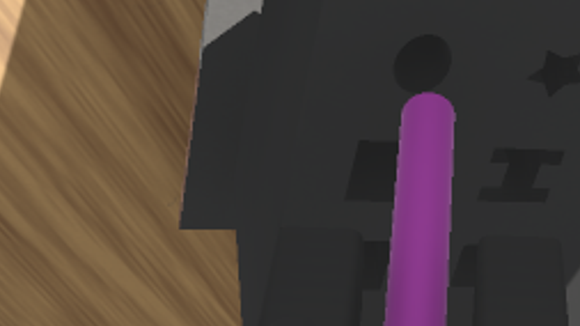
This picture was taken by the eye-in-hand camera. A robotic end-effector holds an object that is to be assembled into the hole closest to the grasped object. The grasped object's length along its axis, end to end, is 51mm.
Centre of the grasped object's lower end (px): [428, 116]
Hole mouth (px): [422, 64]
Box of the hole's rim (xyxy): [393, 34, 451, 92]
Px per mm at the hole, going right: 8.7
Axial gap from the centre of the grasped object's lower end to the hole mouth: 0.007 m
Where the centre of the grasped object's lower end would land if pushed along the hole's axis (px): [418, 77]

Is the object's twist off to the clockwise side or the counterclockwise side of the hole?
counterclockwise

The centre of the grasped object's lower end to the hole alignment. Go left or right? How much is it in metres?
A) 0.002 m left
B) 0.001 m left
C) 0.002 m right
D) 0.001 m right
D

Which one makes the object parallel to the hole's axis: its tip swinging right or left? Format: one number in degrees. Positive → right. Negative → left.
-13

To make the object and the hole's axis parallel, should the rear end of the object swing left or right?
Right

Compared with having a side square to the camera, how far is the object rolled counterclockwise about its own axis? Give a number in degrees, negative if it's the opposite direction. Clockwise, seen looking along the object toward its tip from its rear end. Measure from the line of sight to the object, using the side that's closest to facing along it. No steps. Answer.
-2

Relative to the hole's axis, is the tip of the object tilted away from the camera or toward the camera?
Toward

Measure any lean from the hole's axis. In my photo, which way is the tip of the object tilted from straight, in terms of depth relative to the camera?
Toward the camera

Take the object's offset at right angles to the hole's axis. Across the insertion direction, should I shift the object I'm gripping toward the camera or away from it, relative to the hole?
I should shift it toward the camera.
